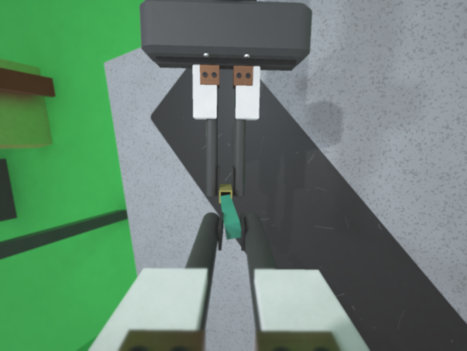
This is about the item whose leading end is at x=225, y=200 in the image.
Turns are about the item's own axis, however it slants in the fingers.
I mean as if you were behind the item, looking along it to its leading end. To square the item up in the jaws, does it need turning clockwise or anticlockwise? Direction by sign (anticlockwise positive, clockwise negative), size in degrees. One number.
-9
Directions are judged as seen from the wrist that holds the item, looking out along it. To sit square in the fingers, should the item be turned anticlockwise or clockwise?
clockwise
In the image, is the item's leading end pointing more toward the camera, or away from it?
away
